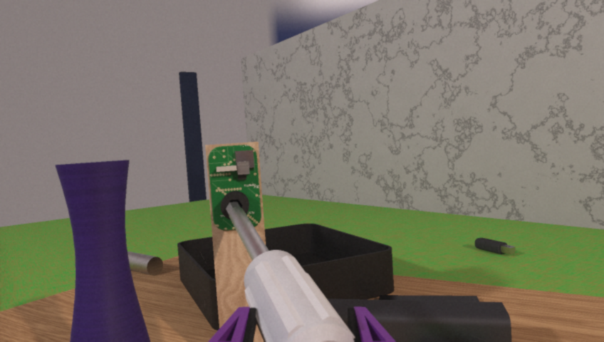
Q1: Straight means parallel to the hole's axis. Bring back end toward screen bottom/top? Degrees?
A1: Toward screen top, 12°
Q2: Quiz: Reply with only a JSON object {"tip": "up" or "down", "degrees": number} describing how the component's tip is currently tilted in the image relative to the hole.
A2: {"tip": "up", "degrees": 12}
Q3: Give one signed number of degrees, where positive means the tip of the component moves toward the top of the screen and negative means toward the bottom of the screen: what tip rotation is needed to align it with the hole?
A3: -12
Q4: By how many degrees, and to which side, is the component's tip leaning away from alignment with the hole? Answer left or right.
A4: 13 degrees, left
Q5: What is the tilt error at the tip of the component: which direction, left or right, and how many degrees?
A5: Left, 13°
